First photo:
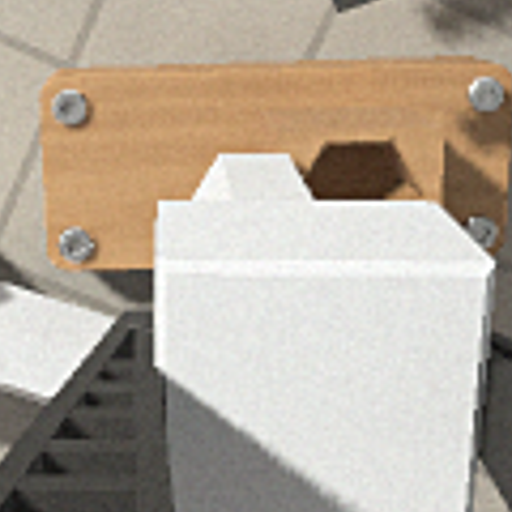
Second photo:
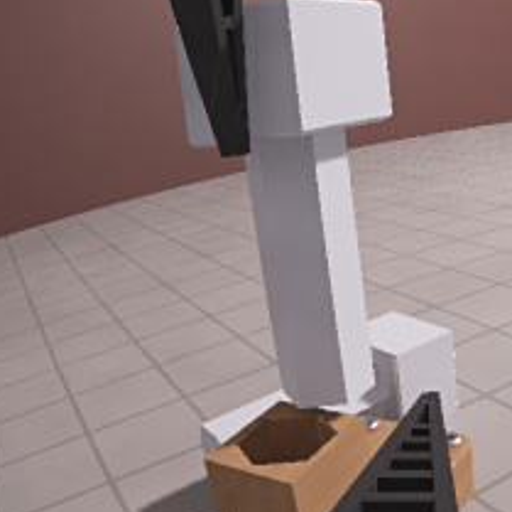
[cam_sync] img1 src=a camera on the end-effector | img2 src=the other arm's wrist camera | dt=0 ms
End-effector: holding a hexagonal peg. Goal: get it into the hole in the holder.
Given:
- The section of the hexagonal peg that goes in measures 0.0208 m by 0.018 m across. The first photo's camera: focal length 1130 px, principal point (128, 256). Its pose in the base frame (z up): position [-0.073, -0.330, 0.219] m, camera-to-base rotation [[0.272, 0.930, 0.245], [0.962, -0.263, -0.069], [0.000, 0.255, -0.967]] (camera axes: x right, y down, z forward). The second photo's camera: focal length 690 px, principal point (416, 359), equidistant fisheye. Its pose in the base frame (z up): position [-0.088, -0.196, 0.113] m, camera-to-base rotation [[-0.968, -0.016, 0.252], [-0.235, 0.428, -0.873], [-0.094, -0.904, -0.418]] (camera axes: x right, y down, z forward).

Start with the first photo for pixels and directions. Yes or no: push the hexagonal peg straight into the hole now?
No. Move the hexagonal peg 1.7 cm right and 0.1 cm up in the image. Then guide it straight in.
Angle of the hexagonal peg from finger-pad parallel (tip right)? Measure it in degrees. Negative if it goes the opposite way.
+2
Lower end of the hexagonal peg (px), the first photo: (251, 210)
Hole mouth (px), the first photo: (359, 201)
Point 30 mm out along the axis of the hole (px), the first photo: (403, 248)
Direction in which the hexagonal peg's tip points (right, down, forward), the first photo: [0.03, -0.27, 0.96]
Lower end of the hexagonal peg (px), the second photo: (328, 388)
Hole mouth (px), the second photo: (284, 437)
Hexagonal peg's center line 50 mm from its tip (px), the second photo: (295, 160)
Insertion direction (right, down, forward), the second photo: [0.09, 0.90, 0.42]
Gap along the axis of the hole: 0.3 cm
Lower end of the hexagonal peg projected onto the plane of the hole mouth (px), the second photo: (330, 398)
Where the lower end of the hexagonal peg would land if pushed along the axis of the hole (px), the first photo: (250, 206)
